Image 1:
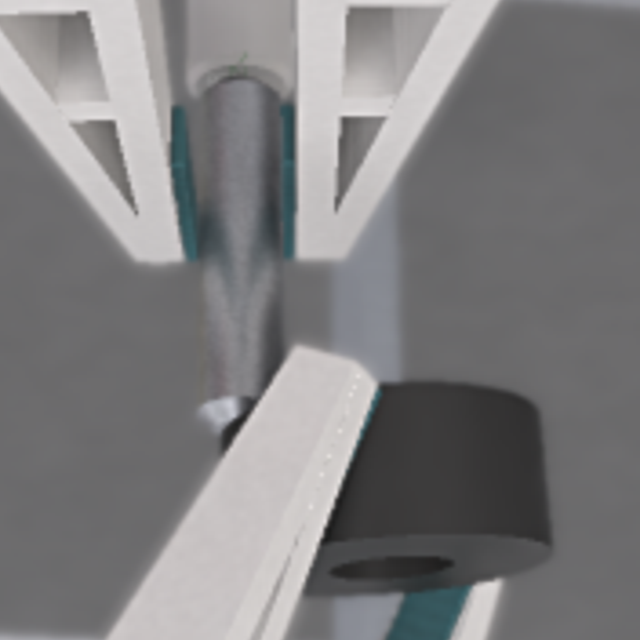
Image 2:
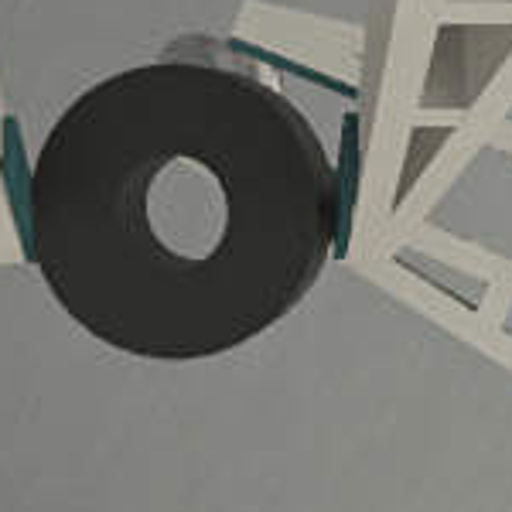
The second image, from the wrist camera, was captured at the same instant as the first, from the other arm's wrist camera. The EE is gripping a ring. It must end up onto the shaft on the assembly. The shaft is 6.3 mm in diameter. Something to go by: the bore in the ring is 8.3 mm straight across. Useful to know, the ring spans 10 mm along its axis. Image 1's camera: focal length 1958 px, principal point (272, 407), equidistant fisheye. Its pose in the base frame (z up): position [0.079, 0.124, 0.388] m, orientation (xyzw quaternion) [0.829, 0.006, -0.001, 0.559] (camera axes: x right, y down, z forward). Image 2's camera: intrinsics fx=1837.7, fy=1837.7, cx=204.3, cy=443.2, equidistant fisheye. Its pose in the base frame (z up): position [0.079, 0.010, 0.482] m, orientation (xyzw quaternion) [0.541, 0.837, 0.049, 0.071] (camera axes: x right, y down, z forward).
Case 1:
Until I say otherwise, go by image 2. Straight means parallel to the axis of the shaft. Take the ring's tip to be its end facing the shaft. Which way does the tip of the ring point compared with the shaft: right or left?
Right

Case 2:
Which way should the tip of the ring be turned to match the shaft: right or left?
Left

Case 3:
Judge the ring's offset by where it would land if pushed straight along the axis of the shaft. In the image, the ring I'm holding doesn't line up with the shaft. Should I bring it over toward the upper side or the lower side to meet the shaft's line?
upper

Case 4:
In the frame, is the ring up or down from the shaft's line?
It's down from the line in the frame.

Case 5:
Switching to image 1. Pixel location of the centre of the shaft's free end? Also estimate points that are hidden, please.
(241, 430)

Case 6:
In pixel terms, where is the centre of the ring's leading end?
(380, 424)

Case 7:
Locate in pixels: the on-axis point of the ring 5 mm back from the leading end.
(386, 497)

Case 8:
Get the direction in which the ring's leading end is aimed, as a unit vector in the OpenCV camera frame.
[-0.06, -0.96, 0.26]

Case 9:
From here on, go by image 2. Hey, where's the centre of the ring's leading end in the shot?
(198, 205)

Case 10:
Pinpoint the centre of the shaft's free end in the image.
(193, 72)

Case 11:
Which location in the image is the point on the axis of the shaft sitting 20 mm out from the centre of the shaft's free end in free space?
(170, 65)

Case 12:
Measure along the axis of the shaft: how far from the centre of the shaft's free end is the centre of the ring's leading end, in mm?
1.5 mm

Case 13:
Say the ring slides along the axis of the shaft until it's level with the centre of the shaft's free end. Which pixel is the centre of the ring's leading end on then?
(200, 205)

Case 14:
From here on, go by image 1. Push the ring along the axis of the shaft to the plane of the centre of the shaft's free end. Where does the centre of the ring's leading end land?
(379, 403)
